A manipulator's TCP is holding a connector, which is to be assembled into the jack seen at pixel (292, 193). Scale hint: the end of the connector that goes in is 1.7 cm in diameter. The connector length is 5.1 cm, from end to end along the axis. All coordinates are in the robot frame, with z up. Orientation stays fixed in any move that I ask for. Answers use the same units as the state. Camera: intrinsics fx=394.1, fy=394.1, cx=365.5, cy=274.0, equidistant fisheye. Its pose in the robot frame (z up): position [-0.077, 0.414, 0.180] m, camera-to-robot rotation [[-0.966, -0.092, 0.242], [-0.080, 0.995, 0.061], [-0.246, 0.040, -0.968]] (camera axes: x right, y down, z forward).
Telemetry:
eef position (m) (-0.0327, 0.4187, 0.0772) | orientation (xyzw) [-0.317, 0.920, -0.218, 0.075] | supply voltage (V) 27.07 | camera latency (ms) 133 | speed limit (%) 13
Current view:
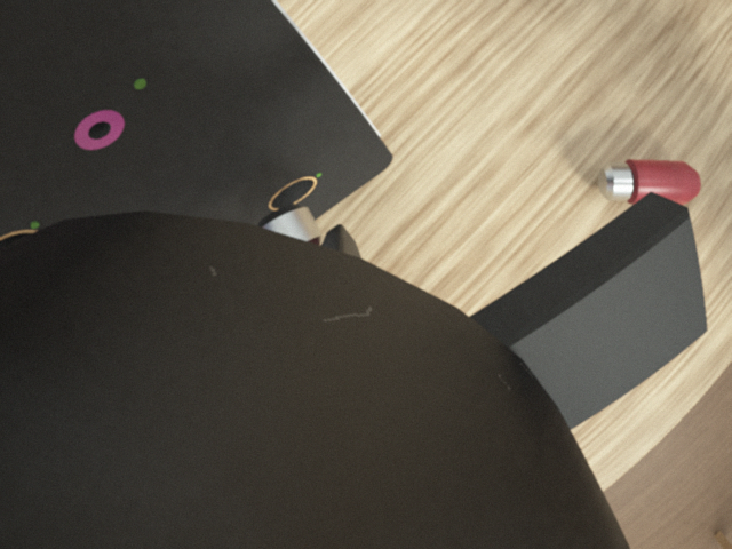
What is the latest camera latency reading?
133 ms
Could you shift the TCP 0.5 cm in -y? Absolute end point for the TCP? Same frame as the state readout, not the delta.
(-0.0327, 0.4137, 0.0772)
